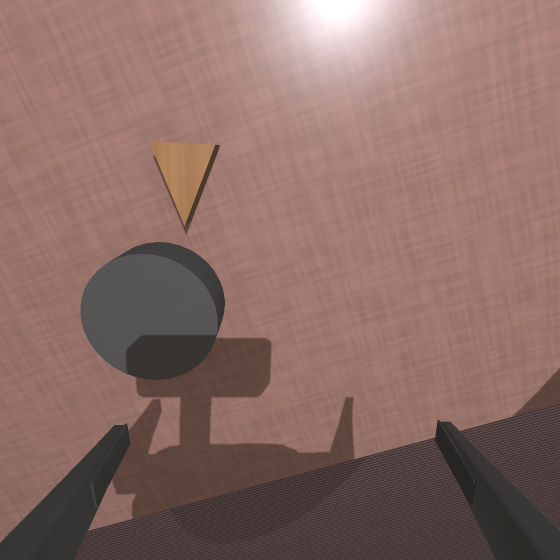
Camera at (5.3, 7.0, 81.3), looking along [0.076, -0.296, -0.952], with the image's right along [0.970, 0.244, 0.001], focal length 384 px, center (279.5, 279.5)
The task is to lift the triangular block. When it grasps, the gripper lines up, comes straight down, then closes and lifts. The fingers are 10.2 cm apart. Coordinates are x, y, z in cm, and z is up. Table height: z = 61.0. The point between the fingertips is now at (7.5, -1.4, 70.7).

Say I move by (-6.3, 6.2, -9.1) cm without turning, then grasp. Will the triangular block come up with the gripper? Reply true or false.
true

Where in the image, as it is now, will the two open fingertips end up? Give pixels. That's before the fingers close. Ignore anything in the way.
(85, 181) and (290, 179)

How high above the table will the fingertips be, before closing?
0.6 cm
